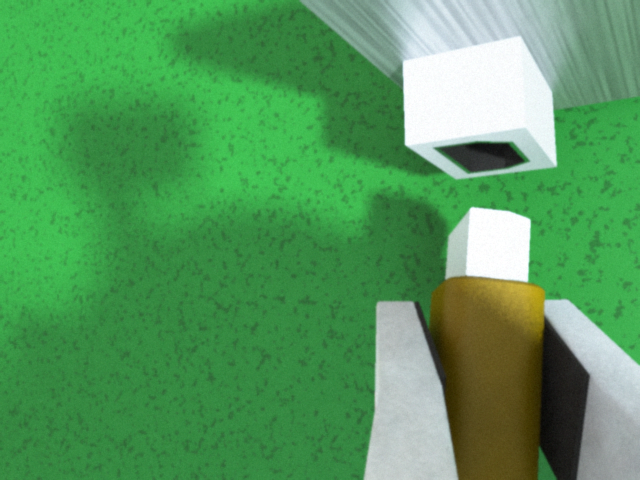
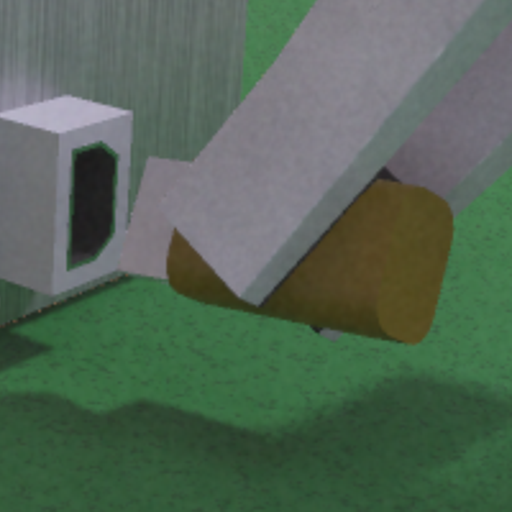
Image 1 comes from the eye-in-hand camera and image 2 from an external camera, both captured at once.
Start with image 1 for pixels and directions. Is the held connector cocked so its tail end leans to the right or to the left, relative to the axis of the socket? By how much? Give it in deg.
Left, 6 degrees
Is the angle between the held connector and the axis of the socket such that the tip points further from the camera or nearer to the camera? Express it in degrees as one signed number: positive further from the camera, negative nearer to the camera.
7
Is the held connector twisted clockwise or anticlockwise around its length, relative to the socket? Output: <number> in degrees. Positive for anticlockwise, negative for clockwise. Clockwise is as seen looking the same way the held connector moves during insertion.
-28
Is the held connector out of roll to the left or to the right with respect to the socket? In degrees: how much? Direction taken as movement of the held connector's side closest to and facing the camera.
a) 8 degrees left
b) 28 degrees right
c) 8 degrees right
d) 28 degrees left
b
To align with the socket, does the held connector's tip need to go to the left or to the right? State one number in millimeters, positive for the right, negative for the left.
0.1
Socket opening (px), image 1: [486, 156]
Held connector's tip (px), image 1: [488, 225]
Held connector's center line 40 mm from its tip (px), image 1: [474, 470]
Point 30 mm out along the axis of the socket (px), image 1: [494, 332]
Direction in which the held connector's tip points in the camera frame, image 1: [0.11, -0.97, 0.23]
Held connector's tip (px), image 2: [150, 221]
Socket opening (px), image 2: [93, 202]
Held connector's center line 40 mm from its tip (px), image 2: [362, 256]
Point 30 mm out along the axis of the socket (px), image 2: [246, 248]
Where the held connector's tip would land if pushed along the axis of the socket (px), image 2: [92, 203]
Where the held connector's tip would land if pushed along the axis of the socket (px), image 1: [485, 157]
